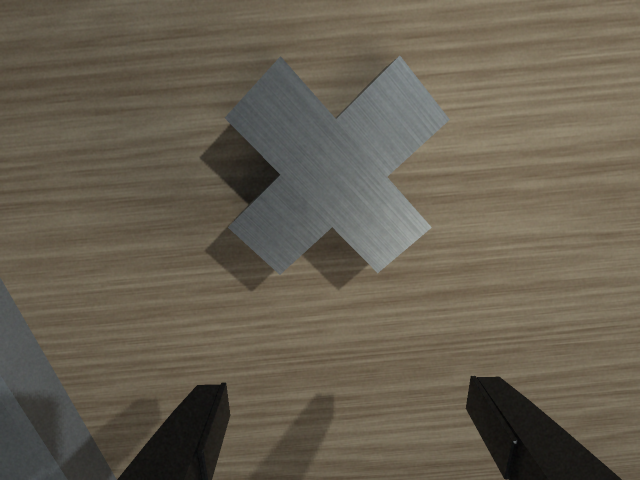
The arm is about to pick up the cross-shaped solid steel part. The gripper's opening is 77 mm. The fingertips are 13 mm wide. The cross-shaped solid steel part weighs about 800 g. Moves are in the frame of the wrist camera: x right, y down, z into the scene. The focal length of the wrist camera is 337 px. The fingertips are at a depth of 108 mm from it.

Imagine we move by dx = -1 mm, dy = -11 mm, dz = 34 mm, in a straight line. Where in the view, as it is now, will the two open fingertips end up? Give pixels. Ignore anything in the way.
[248, 333] and [430, 328]

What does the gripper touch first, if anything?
Nothing

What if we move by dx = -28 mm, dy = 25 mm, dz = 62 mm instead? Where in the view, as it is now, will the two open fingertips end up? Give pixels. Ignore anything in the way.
[206, 389] and [358, 385]

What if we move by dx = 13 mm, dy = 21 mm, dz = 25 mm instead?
[278, 420] and [471, 414]
